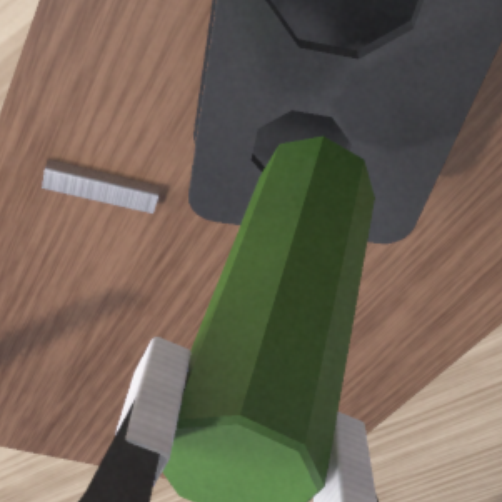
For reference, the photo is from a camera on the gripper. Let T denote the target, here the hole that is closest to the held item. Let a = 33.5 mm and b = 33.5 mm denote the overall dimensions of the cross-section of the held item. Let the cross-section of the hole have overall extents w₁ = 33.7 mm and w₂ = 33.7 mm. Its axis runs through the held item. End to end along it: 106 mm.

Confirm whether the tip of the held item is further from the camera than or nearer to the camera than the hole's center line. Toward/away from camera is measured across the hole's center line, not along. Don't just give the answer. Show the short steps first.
Leading end at [318, 185], hole at [301, 152]
Gap along the axis ≈ 34.6 mm
Pushed straight in, it lands at [312, 118]
Its miss has a component of 33.3 px nearer to the camera
Scale that way ≈ 2.33 px/mm
Offset = 33.3 / 2.33 = 14.3 mm
Final answer: Nearer
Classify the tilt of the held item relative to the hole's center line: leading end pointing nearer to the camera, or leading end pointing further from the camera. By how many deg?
8 degrees further
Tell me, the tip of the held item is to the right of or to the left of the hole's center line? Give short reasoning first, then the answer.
Leading end at [318, 185], hole at [301, 152]
Gap along the axis ≈ 34.6 mm
Pushed straight in, it lands at [312, 118]
Its miss has a component of 13.4 px to the right
Scale that way ≈ 2.87 px/mm
Offset = 13.4 / 2.87 = 4.7 mm
Final answer: Right
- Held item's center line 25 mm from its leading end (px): [304, 233]
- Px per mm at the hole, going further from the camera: 2.2
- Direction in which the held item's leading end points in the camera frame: [0.14, -0.65, 0.75]
